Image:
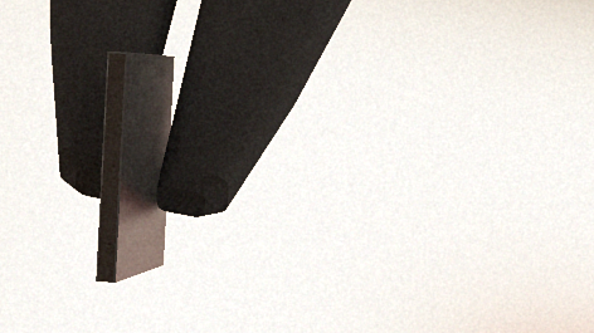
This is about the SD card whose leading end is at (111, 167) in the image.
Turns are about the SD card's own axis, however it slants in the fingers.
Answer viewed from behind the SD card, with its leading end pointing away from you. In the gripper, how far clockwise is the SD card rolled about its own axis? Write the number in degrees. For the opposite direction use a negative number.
8

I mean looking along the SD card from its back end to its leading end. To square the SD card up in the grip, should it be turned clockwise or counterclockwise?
Counterclockwise

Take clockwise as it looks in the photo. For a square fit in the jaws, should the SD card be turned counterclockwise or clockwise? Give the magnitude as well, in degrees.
8° clockwise

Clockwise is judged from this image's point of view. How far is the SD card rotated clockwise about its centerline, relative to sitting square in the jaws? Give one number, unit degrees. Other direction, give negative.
-8
